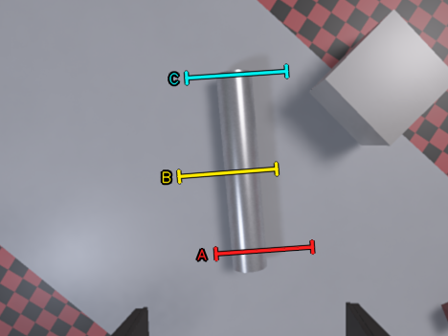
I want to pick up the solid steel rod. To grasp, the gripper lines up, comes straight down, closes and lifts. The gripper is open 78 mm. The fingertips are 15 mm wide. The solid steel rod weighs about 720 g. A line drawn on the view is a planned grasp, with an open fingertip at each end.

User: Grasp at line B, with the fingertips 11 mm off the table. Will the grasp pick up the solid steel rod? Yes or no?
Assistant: Yes
